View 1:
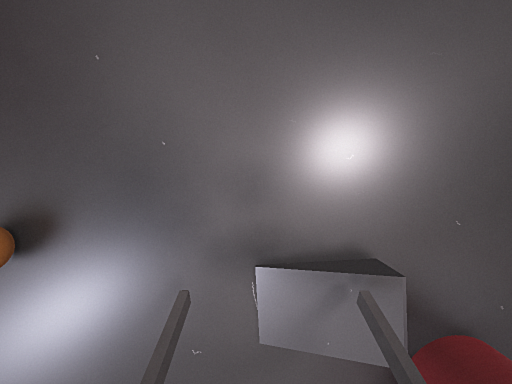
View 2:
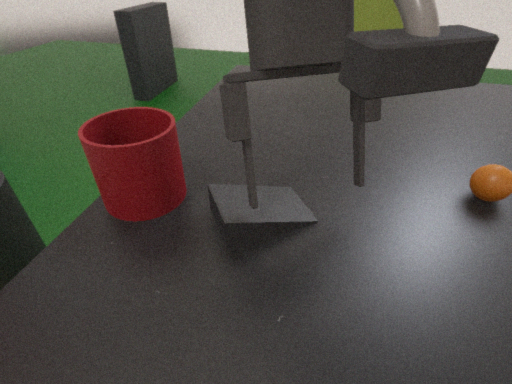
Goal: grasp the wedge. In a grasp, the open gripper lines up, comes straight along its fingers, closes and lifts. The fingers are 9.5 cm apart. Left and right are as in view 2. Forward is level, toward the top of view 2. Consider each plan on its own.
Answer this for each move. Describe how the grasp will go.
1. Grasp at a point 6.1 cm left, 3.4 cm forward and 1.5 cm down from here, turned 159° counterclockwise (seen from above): A finger hits the mug on the way in.
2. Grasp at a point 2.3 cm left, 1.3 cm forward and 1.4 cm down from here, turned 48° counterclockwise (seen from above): It slips out as the fingers close.
